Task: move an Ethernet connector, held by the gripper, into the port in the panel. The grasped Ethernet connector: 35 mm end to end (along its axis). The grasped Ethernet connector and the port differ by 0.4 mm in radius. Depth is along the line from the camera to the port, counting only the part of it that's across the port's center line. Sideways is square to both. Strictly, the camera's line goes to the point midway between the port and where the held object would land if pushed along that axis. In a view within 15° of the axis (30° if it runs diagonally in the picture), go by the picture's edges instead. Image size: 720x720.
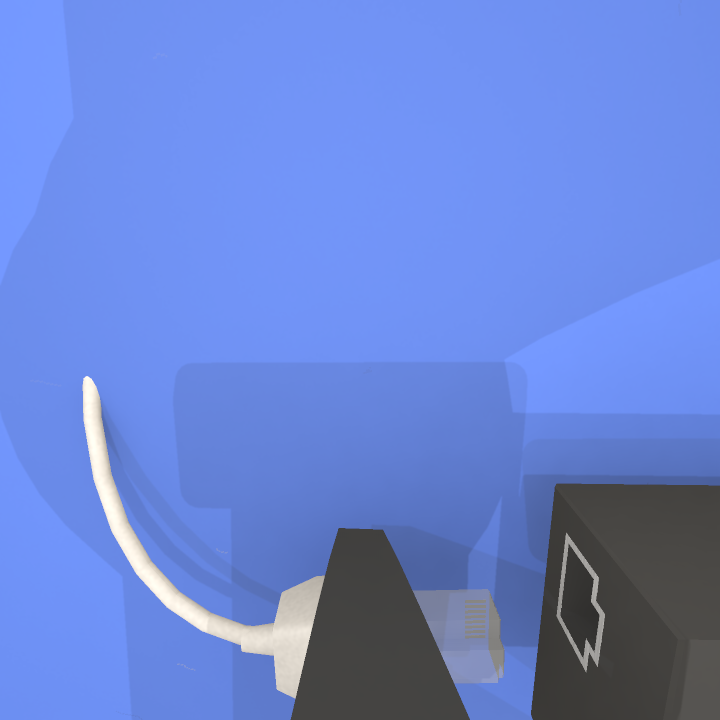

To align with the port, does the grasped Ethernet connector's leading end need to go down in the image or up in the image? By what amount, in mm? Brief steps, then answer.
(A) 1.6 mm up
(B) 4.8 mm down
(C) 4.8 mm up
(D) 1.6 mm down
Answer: Leading end at (494, 634), port at (575, 599)
Gap along the axis ≈ 8.0 mm
Pushed straight in, it lands at (543, 635)
Its miss has a component of 37.6 px down in the image
Scale that way ≈ 7.85 px/mm
Offset = 37.6 / 7.85 = 4.8 mm
=> C
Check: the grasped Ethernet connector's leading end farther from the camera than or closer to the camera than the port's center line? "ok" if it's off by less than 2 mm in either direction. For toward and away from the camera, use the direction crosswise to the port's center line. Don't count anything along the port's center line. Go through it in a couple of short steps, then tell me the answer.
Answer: Leading end at (494, 634), port at (575, 599)
Gap along the axis ≈ 8.0 mm
Pushed straight in, it lands at (543, 635)
Its miss has a component of 39.0 px farther from the camera
Scale that way ≈ 2.48 px/mm
Offset = 39.0 / 2.48 = 15.7 mm
=> farther
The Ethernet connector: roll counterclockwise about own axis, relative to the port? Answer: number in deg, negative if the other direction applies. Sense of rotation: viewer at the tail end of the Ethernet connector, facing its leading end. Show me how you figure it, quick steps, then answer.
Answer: Across its leading end, its midline runs from (493, 664) to (495, 603)
Matched to the port, that would run from (493, 663) to (495, 604)
So it's rolled about 1° counterclockwise
=> 1
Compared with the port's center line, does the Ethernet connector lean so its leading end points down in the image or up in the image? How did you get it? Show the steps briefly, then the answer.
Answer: Leading end at (494, 634)
30 mm back along its center line: (311, 638)
If it were straight, that would be at (311, 631)
The difference has a component of 7.3 px down in the image
At about 7.18 px/mm, that's 7.3 / 7.18 = 1.0 mm
Its tail end leans asin(1.0 / 30) = 2° that way, so its leading end points up in the image
=> up
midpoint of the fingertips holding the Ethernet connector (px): (356, 603)
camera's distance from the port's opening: 7.7 cm
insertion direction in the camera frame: [1.00, 0.01, -0.02]
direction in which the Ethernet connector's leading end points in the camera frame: [1.00, -0.03, -0.02]
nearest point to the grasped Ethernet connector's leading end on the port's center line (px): (517, 598)
